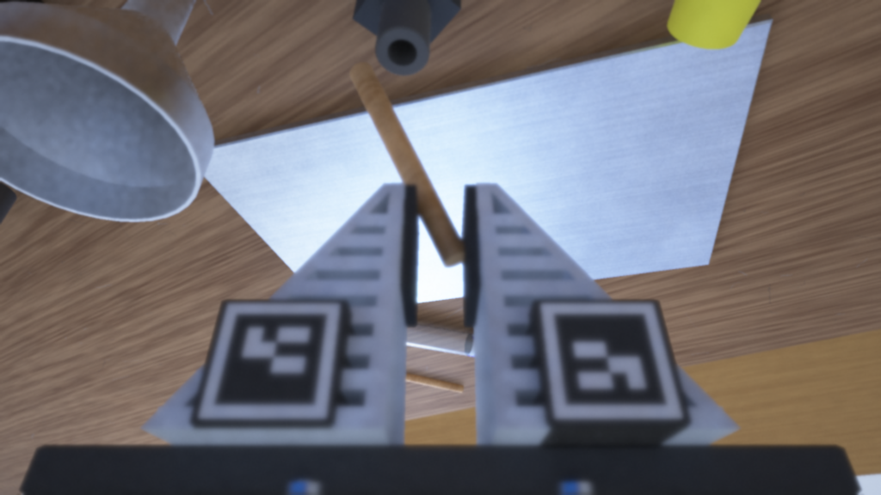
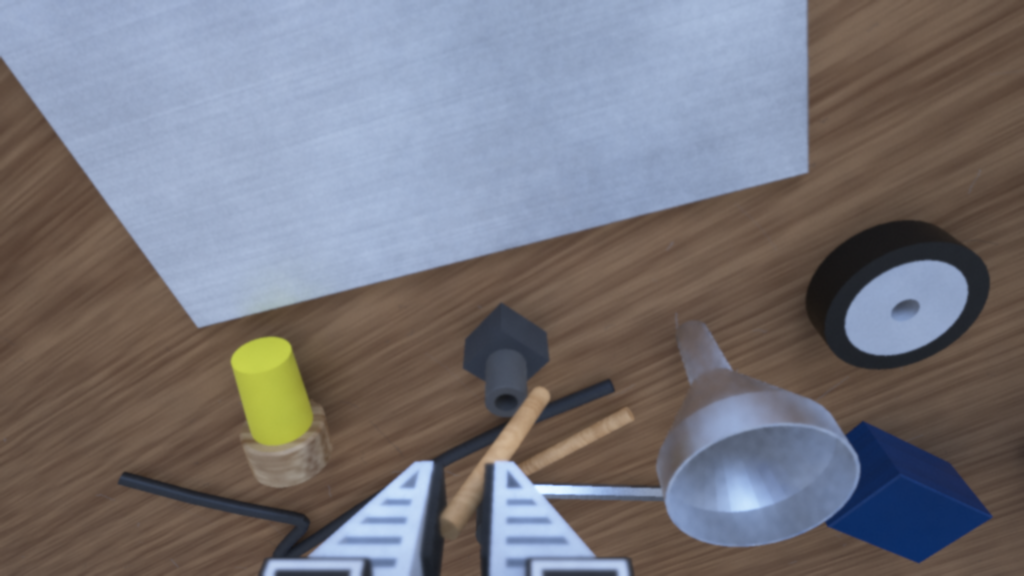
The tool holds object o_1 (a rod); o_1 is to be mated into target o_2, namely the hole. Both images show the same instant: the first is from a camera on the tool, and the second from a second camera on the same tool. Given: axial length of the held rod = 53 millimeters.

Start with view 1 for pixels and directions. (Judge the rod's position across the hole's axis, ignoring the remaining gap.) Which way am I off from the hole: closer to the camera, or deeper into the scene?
Deeper into the scene.
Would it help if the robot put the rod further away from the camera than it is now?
No
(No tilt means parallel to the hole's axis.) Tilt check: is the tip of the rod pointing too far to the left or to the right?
left
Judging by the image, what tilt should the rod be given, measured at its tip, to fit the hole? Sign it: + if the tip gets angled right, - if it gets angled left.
26.2°
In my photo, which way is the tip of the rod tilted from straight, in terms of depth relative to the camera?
Toward the camera
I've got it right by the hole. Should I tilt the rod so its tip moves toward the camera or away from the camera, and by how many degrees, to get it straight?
Tip away from the camera, 3.7°
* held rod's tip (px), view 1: (360, 71)
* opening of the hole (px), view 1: (402, 52)
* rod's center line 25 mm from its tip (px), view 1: (401, 151)
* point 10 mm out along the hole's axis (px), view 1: (399, 79)
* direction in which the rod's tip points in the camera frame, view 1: [-0.41, -0.82, 0.41]
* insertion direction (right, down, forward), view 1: [0.01, -0.81, 0.59]
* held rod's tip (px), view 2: (541, 395)
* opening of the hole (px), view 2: (506, 402)
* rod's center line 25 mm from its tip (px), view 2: (503, 448)
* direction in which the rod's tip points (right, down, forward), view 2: [0.41, -0.37, 0.84]
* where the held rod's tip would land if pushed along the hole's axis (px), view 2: (540, 391)
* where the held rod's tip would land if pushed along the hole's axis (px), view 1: (361, 68)
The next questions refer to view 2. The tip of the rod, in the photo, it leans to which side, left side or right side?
right
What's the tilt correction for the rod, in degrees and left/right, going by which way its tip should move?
24.4° left
